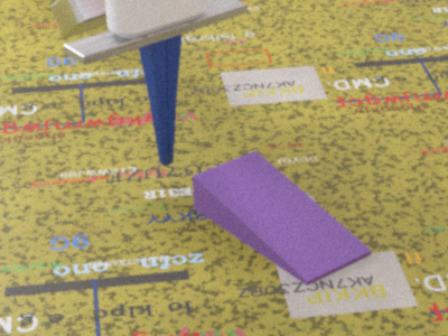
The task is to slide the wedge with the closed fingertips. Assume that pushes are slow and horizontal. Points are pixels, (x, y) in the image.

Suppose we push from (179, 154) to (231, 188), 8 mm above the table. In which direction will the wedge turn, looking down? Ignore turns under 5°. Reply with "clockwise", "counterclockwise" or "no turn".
no turn
